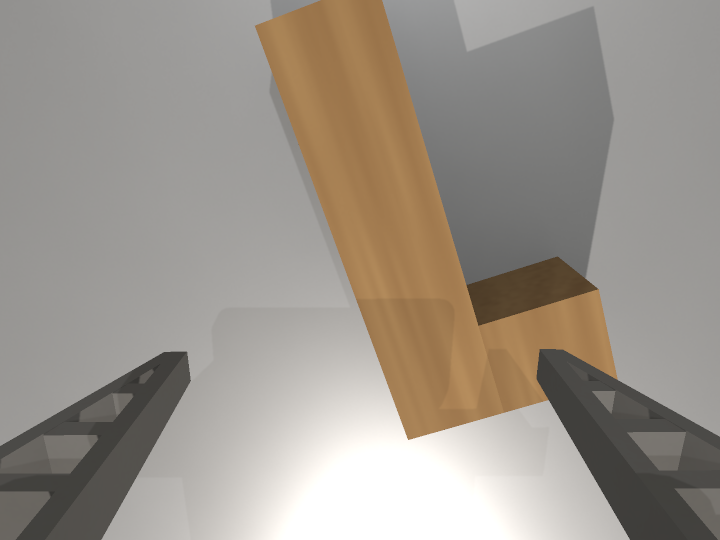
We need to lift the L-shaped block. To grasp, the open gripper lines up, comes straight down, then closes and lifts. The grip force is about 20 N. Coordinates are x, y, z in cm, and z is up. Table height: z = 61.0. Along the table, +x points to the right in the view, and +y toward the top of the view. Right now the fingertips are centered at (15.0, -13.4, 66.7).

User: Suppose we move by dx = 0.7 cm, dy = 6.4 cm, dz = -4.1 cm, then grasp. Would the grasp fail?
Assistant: No

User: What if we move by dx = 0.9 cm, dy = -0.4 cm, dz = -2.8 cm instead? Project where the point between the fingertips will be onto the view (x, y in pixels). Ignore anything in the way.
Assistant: (398, 322)

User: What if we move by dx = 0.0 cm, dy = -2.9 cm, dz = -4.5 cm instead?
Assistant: (362, 378)

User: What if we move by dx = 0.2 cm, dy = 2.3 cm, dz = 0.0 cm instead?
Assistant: (376, 251)
